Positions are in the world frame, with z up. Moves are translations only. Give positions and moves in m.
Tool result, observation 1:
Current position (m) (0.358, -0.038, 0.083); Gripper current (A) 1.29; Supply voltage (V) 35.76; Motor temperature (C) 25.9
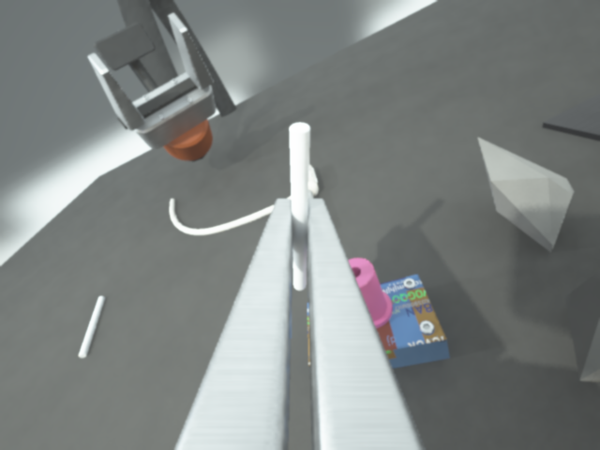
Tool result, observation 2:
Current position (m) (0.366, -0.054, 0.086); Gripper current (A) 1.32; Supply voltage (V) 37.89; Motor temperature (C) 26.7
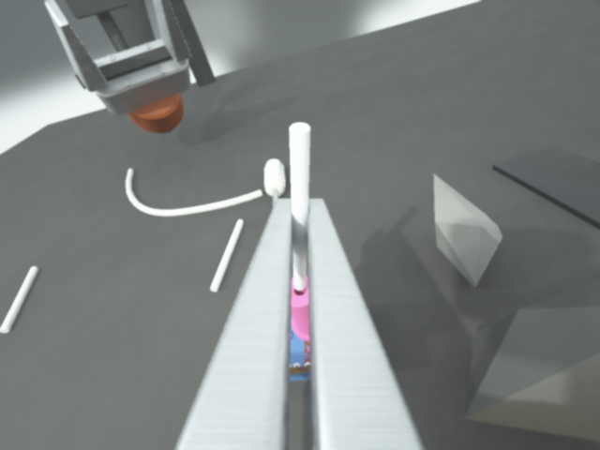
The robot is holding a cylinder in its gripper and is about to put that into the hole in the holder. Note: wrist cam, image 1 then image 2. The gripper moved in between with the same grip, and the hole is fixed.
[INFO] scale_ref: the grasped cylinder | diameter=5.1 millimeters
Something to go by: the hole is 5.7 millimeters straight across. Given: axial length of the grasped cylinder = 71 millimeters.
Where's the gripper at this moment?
(0.366, -0.054, 0.086)
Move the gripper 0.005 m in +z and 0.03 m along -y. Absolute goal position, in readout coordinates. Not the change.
(0.366, -0.084, 0.091)
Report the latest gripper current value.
1.32 A
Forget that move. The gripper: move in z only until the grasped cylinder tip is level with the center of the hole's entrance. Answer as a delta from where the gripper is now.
(0.000, 0.000, -0.003)
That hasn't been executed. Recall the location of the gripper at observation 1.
(0.358, -0.038, 0.083)
